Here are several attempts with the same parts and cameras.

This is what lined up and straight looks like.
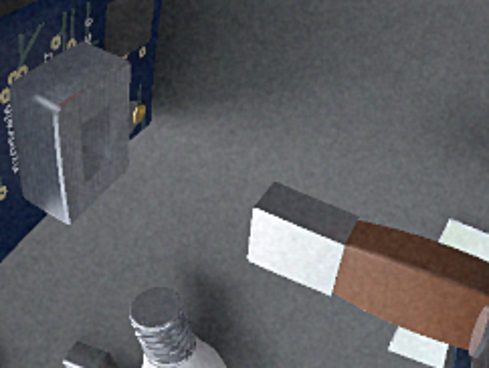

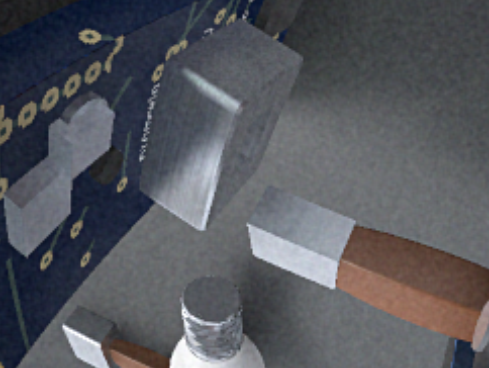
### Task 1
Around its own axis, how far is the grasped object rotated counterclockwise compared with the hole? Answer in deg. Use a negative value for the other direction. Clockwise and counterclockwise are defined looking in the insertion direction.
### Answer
+21.6

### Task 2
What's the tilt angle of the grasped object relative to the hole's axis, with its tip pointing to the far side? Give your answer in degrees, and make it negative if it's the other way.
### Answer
+6.1

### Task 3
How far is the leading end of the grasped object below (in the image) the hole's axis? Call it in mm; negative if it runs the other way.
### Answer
+7.3

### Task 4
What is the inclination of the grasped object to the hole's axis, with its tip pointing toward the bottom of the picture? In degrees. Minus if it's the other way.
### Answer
+7.9
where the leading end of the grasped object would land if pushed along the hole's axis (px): (228, 201)
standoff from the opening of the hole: 4.7 mm

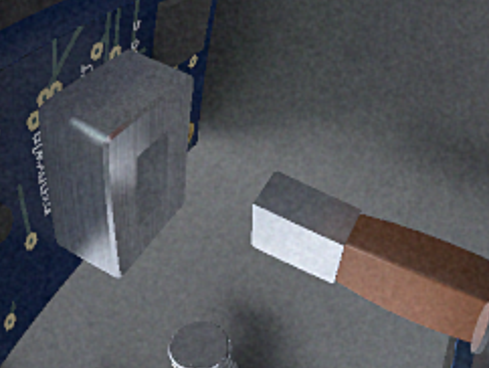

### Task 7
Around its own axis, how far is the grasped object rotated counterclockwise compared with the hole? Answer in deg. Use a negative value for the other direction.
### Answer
+13.0

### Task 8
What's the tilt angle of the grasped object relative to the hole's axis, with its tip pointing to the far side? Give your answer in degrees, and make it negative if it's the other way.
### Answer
-0.8

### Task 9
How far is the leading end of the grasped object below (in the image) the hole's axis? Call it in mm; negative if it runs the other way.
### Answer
-2.1

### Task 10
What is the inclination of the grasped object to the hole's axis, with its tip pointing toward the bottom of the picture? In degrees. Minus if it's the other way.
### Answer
-1.9
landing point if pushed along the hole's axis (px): (190, 176)
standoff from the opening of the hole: 10.9 mm

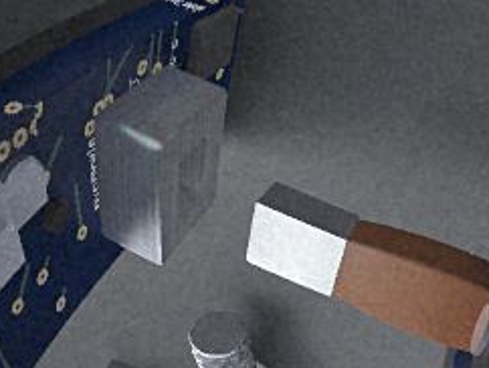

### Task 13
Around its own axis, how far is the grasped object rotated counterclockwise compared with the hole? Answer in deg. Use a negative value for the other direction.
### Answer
-6.7

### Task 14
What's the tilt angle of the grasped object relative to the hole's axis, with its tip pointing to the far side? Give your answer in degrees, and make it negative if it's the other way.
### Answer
0.0

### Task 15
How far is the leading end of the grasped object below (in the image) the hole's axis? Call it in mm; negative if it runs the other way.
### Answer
+1.3

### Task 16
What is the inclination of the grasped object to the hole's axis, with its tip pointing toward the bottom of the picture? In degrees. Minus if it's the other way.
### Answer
0.0
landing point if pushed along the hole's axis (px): (191, 189)
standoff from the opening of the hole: 10.3 mm

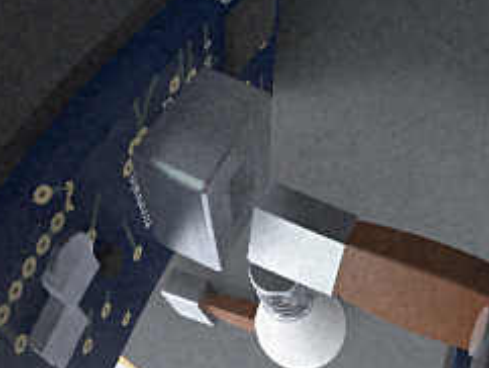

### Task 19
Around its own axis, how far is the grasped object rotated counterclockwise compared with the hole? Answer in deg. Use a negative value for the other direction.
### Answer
-17.8

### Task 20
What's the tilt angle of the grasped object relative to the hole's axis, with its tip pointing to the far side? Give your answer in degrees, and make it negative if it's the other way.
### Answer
0.0

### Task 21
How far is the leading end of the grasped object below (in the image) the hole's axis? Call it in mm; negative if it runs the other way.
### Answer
+3.0

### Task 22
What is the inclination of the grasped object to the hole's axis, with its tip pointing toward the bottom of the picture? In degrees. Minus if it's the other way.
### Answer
0.0
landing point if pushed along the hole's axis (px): (239, 211)
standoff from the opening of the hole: 3.0 mm
